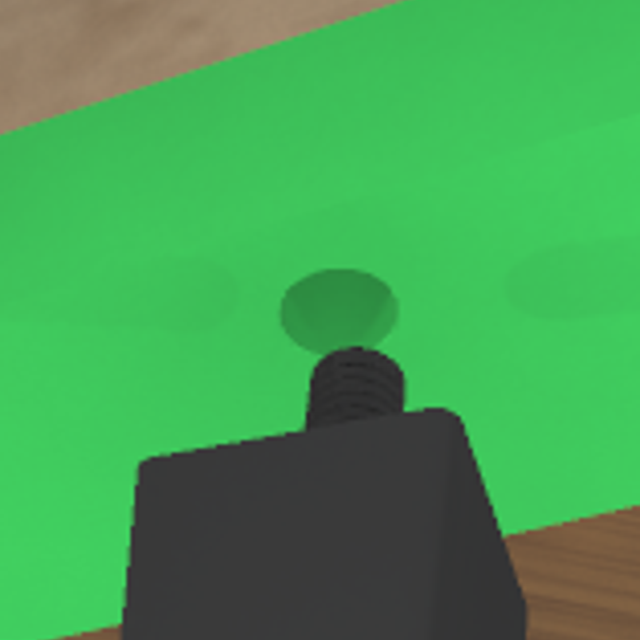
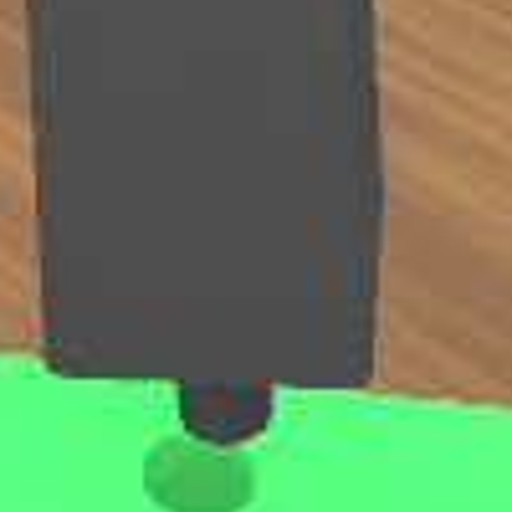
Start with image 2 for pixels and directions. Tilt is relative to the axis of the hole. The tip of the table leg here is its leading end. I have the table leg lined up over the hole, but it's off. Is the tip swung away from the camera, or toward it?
Toward the camera.
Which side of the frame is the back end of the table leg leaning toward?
Left
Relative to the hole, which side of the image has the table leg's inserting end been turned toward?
Right
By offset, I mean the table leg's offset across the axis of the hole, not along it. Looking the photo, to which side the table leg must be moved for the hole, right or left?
Left
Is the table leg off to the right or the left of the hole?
It's off to the right.
